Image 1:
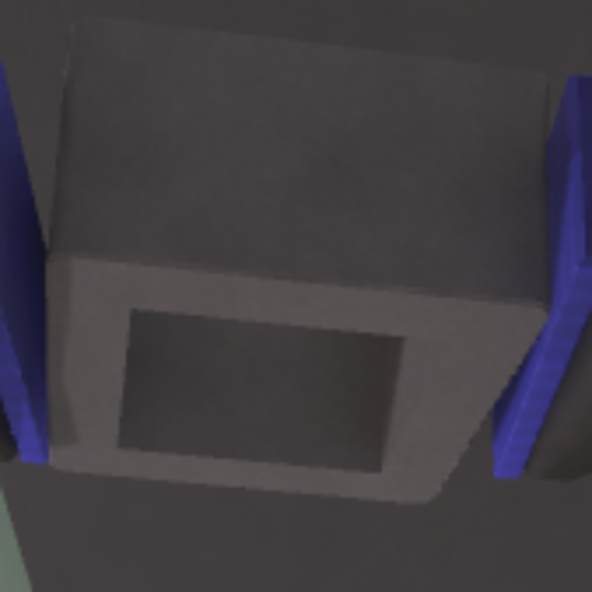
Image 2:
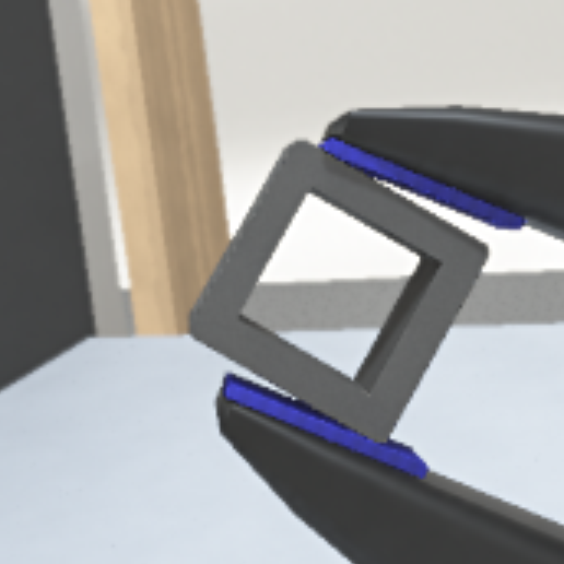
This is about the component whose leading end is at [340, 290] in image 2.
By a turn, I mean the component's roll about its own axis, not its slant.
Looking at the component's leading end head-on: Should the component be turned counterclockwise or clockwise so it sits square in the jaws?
counterclockwise
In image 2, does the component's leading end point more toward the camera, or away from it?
toward
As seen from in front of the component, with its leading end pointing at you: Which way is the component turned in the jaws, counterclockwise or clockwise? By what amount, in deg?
clockwise, 7°
